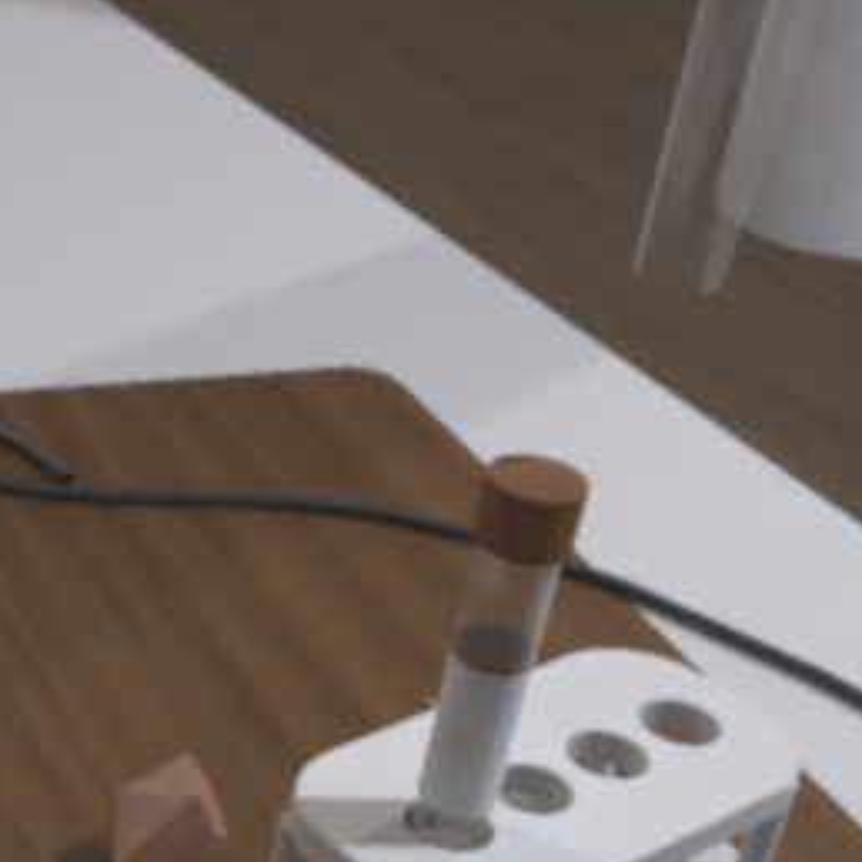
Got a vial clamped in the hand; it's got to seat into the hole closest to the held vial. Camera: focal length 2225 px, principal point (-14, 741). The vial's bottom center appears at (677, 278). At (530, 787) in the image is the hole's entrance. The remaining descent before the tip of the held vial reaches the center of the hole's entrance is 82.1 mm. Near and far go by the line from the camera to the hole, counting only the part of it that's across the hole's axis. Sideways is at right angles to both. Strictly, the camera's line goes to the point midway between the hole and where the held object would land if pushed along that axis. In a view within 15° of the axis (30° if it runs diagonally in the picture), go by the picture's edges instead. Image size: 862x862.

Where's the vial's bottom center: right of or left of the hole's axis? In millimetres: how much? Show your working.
Bottom at (677, 278), hole at (530, 787)
Gap along the axis ≈ 82.1 mm
Pushed straight in, it lands at (533, 789)
Its miss has a component of 3.7 px right
Scale that way ≈ 6.84 px/mm
Offset = 3.7 / 6.84 = 0.5 mm
Final answer: right, 0.5 mm
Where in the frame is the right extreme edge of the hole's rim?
(572, 798)
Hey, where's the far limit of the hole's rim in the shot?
(536, 765)
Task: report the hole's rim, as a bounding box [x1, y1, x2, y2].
[487, 762, 573, 812]
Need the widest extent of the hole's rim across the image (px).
88 px
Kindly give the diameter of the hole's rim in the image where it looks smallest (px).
47 px
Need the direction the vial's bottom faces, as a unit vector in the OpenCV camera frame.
[-0.08, 0.84, 0.53]
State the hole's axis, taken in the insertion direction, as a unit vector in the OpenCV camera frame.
[-0.09, 0.82, 0.57]
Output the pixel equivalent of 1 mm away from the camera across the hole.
3.7
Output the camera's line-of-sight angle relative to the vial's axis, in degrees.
72°
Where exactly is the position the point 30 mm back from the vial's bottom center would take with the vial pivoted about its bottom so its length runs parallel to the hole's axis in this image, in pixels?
(742, 47)
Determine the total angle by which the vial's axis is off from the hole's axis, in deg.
2°
